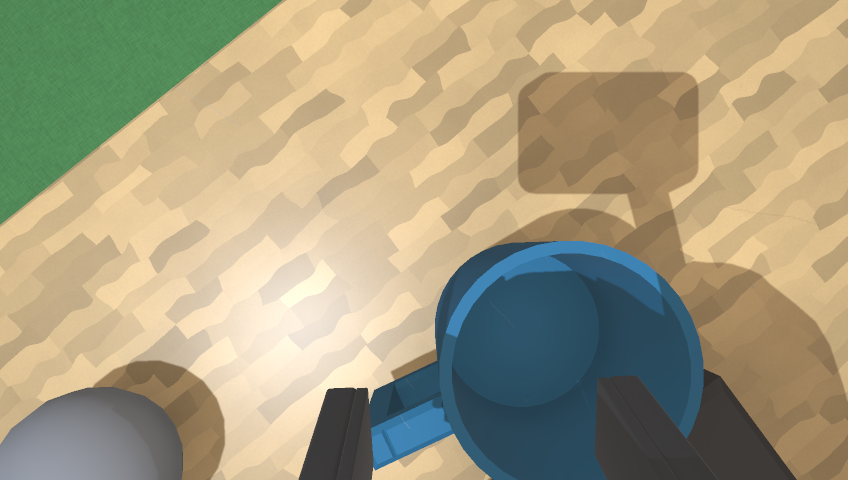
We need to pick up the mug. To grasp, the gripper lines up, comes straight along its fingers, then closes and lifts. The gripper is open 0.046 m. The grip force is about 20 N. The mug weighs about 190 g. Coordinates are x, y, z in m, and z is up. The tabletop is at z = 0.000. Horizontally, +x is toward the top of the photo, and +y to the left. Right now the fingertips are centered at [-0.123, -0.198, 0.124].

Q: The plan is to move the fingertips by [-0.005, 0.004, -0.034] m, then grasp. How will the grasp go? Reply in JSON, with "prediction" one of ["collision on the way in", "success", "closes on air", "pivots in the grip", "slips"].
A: {"prediction": "closes on air"}

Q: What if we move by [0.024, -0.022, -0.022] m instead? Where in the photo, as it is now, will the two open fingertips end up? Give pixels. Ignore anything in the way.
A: [468, 297] and [655, 289]
